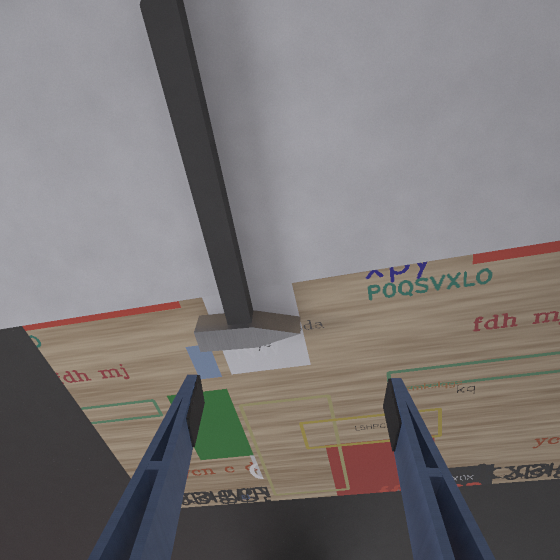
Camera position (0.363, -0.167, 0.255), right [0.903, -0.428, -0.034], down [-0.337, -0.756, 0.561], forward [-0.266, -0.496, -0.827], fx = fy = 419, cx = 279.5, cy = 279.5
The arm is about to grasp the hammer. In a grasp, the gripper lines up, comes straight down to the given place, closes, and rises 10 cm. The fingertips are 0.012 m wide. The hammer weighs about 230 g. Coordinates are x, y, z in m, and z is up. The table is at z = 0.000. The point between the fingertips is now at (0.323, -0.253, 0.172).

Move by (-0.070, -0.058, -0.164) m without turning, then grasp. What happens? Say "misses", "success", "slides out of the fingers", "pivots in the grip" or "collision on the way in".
success

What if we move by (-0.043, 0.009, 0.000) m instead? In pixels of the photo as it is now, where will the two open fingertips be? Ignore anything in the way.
(69, 408) and (240, 412)

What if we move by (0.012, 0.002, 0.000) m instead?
(234, 373) and (424, 376)

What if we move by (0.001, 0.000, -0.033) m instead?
(222, 315) and (371, 317)

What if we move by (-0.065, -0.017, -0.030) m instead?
(105, 400) and (232, 402)
